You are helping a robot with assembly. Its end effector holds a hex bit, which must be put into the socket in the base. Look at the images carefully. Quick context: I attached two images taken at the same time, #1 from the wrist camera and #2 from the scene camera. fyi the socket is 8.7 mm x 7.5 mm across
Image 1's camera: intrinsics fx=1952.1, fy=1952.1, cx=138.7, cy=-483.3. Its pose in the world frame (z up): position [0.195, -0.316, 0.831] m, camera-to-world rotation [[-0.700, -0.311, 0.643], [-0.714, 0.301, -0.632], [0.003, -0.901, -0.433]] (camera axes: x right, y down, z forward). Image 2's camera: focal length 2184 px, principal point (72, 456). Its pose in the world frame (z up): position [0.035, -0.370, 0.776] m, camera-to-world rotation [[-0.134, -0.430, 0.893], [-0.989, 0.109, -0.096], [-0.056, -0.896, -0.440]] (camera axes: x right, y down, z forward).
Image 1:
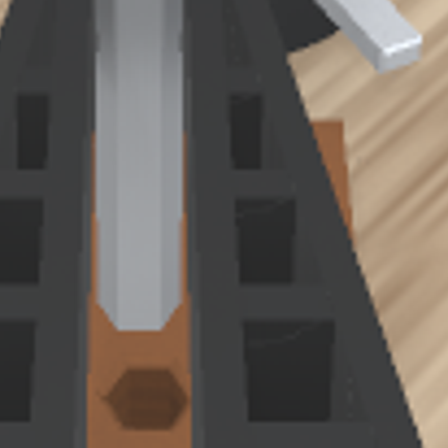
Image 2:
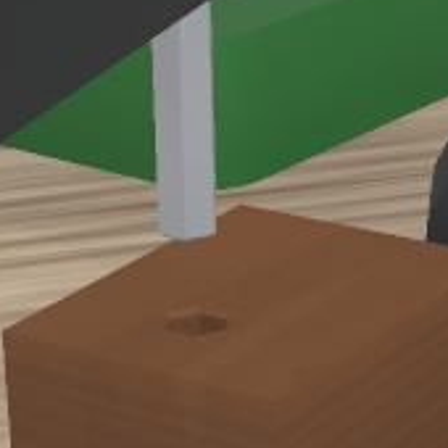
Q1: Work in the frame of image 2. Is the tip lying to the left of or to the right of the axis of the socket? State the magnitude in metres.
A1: Left, 0.0007 m

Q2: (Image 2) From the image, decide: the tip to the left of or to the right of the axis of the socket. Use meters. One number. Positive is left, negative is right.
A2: 0.0007

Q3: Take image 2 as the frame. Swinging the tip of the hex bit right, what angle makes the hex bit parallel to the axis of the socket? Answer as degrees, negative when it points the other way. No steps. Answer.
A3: 0

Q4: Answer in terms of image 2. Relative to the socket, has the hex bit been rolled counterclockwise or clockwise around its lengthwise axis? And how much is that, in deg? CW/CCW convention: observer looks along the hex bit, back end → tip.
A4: Counterclockwise, 1°

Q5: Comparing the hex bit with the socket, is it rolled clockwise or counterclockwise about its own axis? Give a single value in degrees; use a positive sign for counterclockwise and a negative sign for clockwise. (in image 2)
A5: 1

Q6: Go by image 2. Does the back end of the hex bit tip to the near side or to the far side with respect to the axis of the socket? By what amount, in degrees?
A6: 0°

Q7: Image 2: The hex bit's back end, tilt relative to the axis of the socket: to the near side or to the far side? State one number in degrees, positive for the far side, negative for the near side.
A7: 0
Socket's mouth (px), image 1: (147, 392)
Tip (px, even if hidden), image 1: (139, 305)
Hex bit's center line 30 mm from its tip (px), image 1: (139, 66)
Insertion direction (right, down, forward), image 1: [0.00, 0.90, 0.43]
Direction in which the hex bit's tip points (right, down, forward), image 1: [0.00, 0.90, 0.43]
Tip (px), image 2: (188, 231)
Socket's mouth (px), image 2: (196, 320)
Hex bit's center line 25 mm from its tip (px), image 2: (182, 39)
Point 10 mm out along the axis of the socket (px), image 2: (194, 248)
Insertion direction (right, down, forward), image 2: [0.06, 0.90, 0.44]
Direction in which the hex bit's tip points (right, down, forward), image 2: [0.05, 0.90, 0.43]
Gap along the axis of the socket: 0.0120 m
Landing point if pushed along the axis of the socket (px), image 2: (191, 319)
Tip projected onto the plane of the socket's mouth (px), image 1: (138, 392)
